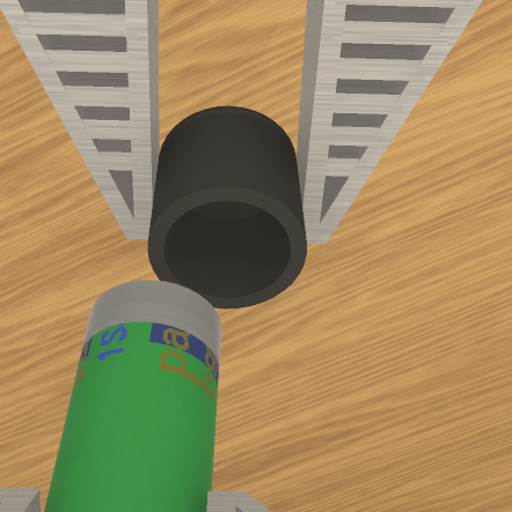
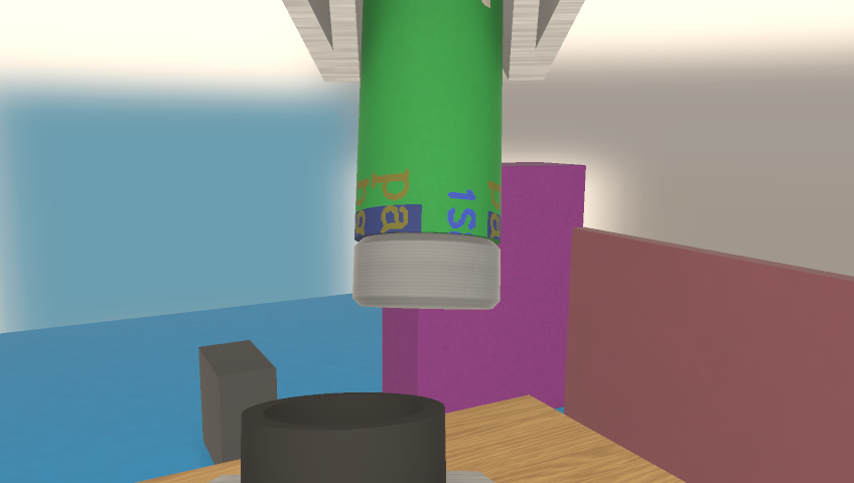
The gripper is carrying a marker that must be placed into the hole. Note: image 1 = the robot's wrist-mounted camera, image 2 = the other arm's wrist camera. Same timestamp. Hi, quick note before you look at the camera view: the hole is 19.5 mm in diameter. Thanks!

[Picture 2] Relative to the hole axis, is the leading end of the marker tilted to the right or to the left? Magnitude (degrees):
left, 2°

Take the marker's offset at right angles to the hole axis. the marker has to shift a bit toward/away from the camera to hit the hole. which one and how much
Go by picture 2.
toward, 2.6 mm

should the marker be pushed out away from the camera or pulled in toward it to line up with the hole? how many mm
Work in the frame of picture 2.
pulled in toward the camera, 2.6 mm

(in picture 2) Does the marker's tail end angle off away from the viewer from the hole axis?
yes

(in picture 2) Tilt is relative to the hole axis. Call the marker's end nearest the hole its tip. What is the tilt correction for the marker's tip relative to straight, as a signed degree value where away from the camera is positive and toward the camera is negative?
+3°

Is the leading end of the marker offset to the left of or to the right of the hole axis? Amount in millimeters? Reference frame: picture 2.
right, 10.3 mm
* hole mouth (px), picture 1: (227, 251)
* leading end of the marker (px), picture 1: (156, 321)
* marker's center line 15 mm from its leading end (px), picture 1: (143, 408)
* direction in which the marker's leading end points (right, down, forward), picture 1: [0.05, -0.67, 0.74]
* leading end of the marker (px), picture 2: (426, 307)
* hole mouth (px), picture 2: (344, 408)
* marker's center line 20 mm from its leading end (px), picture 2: (429, 155)
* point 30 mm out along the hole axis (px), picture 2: (343, 165)
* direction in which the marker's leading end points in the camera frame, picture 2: [-0.02, 0.99, -0.12]
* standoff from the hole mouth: 12.0 mm
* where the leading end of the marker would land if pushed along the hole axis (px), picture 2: (427, 402)
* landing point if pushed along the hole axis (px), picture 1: (161, 266)
